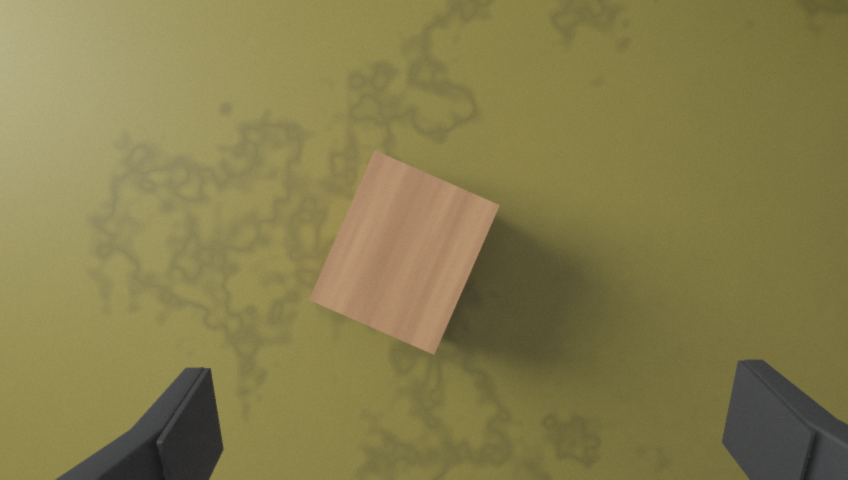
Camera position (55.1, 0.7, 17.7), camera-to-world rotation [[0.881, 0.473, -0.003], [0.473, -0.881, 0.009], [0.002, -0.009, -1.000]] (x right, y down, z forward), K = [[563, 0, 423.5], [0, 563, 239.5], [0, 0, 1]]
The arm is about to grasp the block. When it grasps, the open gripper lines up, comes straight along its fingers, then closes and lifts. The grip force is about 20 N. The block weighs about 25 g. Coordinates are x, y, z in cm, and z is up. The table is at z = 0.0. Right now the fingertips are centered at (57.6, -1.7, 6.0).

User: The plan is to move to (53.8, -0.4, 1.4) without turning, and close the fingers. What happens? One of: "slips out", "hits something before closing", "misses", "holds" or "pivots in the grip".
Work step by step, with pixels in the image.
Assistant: Open fingertips: (180, 260) and (546, 255)
Their height above the table: 1.4 cm
Way in: clear.
The fingers overlap it by 1.7 cm from their tips.
Width at the pads: 4.3 cm
Once gripped, the pads press on it head-on.
Weight: about 25 g
Center of mass: (405, 251)
The pads can hold that.
Answer: holds

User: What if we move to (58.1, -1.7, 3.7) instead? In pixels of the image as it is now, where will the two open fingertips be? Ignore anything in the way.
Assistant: (268, 391) and (695, 385)

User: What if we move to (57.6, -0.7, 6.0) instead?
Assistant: (240, 366) and (751, 359)

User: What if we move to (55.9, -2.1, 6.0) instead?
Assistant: (134, 384) and (645, 377)

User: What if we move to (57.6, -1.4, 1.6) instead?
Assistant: (279, 354) and (651, 349)

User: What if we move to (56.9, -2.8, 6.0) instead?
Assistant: (163, 437) and (674, 430)

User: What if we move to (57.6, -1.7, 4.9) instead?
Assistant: (235, 395) and (702, 388)
